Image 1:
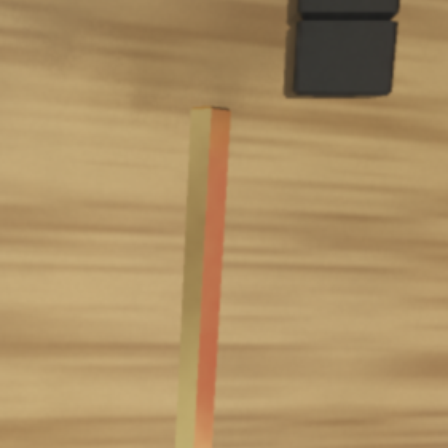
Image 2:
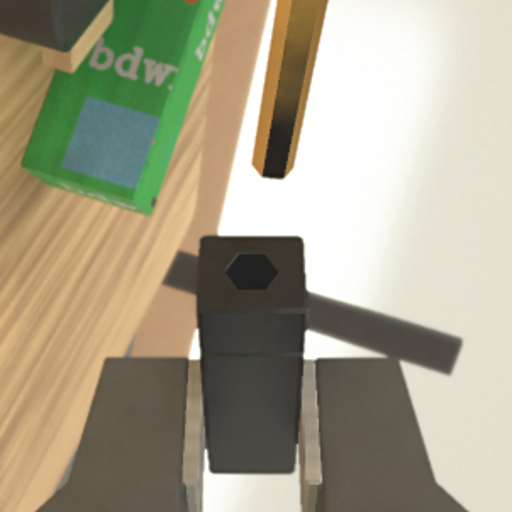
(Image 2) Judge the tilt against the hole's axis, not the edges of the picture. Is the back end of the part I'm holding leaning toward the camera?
No.

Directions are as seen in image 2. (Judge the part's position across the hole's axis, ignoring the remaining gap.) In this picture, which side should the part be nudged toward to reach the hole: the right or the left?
It should be nudged toward the left.

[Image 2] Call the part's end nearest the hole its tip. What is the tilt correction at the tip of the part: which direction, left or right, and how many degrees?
Right, 7°

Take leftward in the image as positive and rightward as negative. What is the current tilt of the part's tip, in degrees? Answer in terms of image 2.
7°

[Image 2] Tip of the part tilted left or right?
Left

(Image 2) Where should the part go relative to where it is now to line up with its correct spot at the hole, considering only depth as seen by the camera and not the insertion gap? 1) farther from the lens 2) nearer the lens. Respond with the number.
2

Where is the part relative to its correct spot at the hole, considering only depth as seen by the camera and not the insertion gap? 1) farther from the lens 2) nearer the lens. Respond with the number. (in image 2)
1
